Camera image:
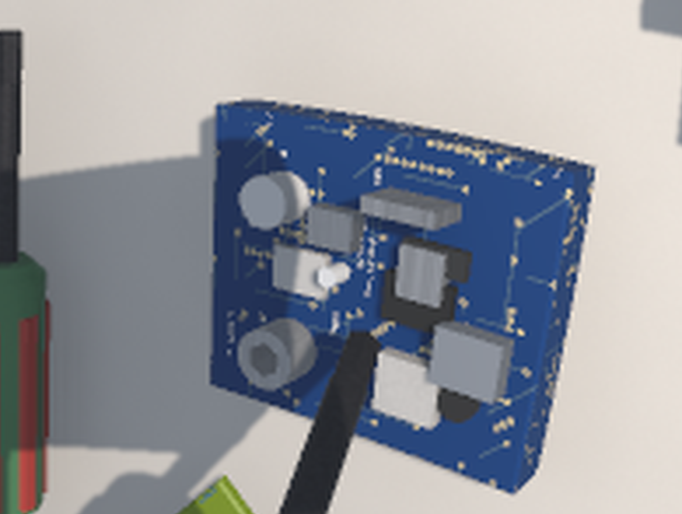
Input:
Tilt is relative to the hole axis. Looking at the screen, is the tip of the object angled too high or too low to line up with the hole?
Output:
Too high
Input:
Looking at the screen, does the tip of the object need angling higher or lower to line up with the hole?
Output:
Lower
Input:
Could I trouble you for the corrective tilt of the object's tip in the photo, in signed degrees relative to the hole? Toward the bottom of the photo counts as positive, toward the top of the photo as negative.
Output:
+25°
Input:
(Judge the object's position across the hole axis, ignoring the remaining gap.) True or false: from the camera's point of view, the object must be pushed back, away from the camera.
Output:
True
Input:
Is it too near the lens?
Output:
Yes
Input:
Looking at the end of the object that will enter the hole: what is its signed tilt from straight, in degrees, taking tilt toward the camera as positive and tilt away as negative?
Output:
-4°
